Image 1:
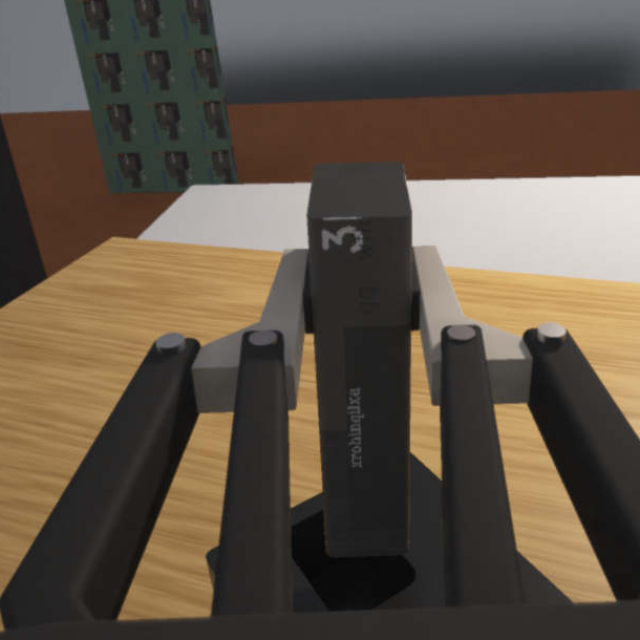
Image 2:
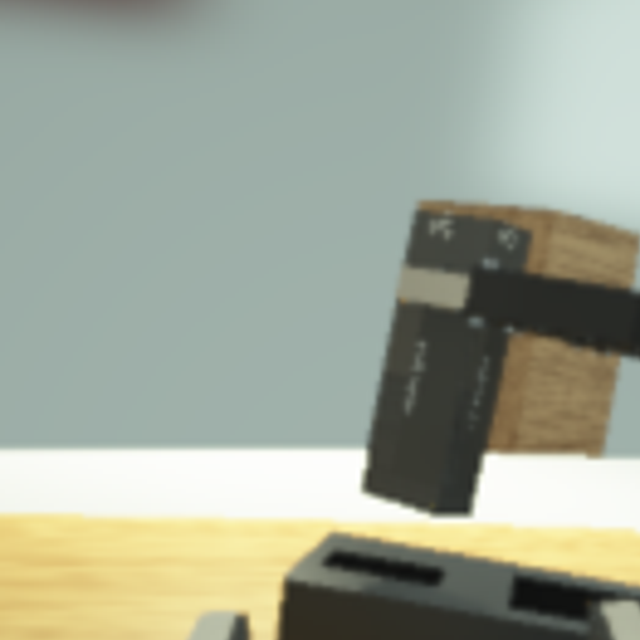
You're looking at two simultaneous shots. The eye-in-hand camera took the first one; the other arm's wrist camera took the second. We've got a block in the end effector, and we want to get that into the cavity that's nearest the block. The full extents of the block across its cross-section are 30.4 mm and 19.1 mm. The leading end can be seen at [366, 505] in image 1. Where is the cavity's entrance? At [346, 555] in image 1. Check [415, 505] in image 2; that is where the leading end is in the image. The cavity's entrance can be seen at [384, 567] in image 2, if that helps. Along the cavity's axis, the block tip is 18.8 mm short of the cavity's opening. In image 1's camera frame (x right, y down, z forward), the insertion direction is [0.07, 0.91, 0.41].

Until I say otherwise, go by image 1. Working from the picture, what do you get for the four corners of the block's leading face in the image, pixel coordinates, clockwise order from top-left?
[329, 463], [401, 460], [409, 555], [325, 558]
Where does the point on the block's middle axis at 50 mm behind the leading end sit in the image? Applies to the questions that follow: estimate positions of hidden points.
[362, 332]
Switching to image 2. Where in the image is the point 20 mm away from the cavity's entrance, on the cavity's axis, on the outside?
[394, 500]
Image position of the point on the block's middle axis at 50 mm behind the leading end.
[449, 335]
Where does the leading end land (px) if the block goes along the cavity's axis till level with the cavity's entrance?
[405, 567]
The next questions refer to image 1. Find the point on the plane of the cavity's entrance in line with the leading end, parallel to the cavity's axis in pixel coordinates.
[371, 561]
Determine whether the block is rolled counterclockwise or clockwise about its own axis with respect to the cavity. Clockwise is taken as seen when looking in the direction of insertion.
Clockwise
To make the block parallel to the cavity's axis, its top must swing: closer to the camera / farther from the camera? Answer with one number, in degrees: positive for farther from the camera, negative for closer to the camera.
1
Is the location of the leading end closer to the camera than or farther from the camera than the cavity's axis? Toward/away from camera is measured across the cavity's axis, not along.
Closer
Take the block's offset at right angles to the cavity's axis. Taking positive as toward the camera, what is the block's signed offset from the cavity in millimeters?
+3.0 mm
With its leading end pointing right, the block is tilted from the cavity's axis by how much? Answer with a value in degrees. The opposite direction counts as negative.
-3
